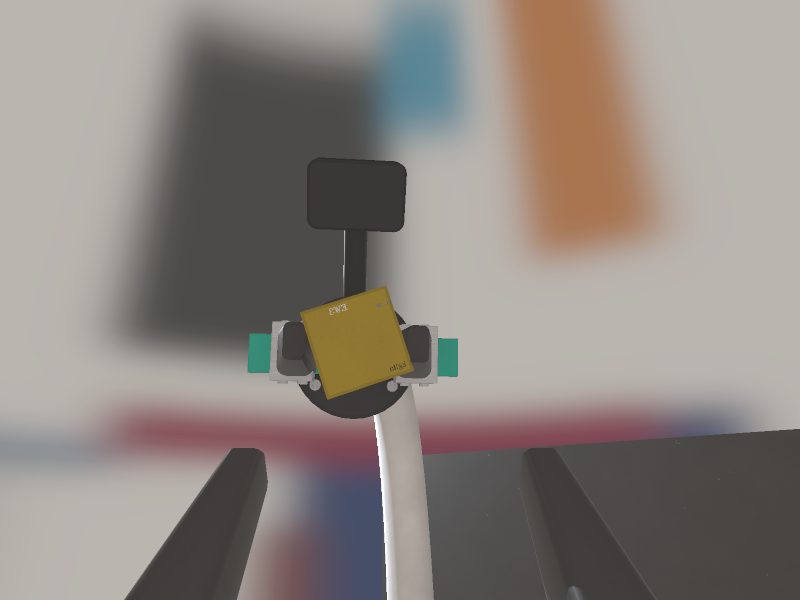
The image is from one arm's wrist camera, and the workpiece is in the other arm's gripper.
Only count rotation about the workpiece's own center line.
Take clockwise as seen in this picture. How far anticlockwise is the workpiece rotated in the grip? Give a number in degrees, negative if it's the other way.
20

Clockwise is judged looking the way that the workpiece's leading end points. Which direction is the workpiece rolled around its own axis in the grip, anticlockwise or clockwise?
Clockwise

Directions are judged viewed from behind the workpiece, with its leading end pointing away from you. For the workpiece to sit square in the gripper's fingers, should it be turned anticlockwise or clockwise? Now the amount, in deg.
Anticlockwise, 20°

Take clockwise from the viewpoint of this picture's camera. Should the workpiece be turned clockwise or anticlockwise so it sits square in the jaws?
Clockwise
